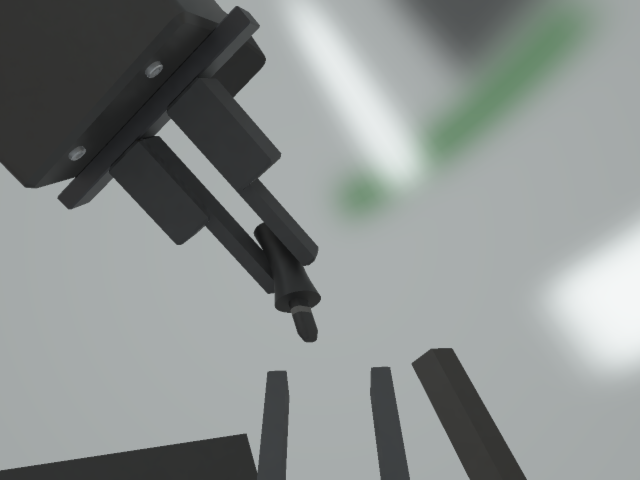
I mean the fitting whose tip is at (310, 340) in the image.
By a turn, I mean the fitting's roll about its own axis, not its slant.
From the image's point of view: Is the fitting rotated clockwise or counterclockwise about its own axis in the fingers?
Counterclockwise
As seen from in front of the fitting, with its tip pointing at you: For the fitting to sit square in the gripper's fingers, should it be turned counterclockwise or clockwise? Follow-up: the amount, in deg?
Clockwise, 9.7 degrees
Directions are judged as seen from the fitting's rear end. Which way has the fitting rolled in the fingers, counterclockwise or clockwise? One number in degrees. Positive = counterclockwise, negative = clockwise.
-9.7
